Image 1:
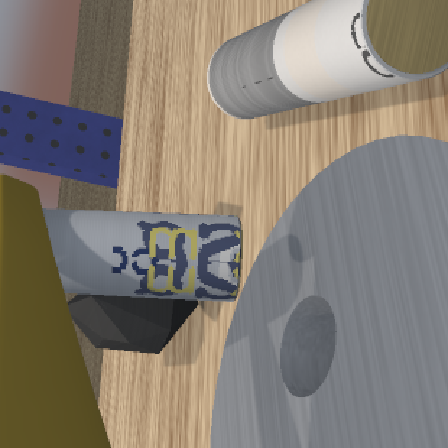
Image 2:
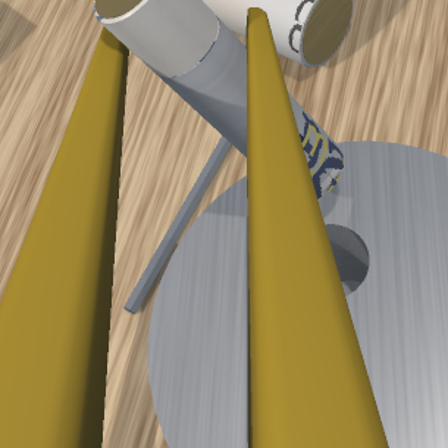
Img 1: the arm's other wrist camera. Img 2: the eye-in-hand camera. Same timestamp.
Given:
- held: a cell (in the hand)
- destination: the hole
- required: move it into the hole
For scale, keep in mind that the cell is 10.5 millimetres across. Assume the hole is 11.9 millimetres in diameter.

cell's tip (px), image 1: (237, 259)
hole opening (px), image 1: (306, 346)
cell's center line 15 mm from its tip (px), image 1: (113, 253)
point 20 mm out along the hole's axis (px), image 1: (142, 314)
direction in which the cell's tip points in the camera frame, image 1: [0.99, 0.05, -0.15]
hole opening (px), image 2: (328, 261)
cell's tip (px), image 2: (313, 171)
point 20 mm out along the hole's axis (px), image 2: (304, 195)
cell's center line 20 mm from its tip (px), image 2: (239, 97)
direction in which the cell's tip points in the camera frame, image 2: [0.56, 0.57, 0.60]
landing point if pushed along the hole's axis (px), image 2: (321, 195)
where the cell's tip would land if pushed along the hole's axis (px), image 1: (292, 270)

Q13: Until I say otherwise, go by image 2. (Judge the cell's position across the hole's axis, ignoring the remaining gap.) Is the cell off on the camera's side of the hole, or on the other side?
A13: the other side

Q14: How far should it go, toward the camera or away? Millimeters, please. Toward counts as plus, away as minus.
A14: +10.7 mm

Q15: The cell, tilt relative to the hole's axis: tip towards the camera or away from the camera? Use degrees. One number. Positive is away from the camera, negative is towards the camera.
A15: -9

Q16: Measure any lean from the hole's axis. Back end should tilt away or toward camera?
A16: toward

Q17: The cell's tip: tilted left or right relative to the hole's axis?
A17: right

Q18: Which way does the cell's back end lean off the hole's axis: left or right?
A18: left
